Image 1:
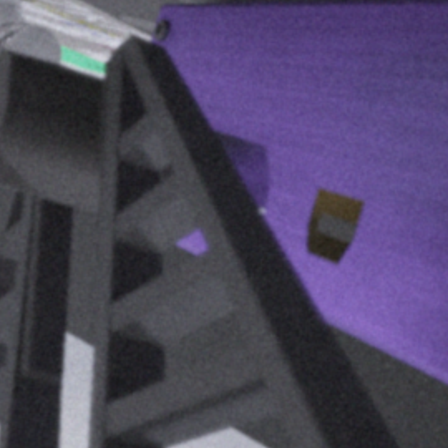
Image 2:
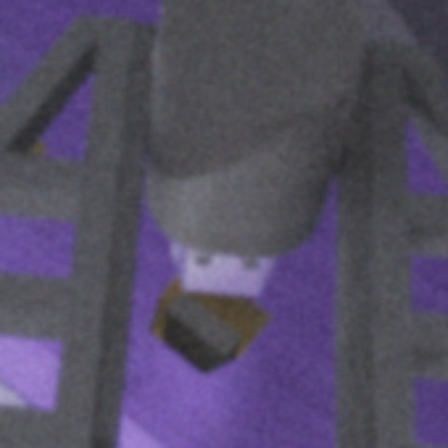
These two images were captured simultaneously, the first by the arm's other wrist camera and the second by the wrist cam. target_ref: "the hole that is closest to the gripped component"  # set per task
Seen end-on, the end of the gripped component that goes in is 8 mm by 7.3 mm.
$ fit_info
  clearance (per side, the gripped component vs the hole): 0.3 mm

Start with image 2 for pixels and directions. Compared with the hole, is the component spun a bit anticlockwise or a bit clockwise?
anticlockwise
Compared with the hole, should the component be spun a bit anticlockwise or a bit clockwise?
clockwise
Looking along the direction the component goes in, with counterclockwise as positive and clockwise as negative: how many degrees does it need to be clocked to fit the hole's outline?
-34°
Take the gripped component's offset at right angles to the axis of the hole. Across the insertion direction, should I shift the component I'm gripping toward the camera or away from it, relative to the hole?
I should shift it toward the camera.
